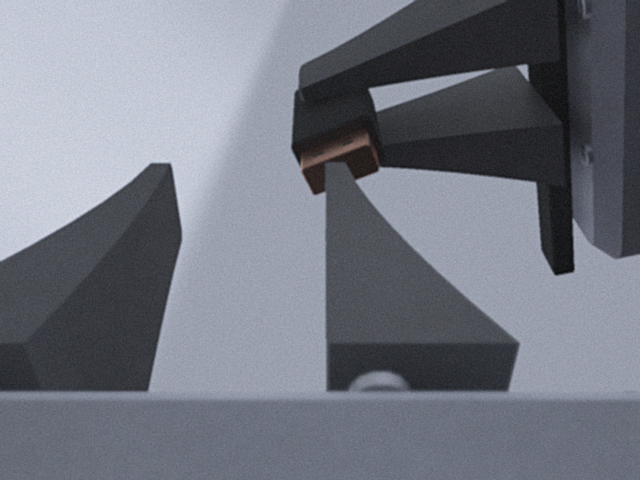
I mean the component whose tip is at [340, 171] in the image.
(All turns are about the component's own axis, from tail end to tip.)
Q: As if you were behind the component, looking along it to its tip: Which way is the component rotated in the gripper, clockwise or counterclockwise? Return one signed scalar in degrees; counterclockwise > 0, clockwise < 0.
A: -8.7
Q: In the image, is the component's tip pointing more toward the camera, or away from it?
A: Toward
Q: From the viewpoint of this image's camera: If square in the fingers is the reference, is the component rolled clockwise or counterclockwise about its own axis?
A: Counterclockwise
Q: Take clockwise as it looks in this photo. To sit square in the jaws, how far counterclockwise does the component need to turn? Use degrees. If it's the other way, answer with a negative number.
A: -8.7
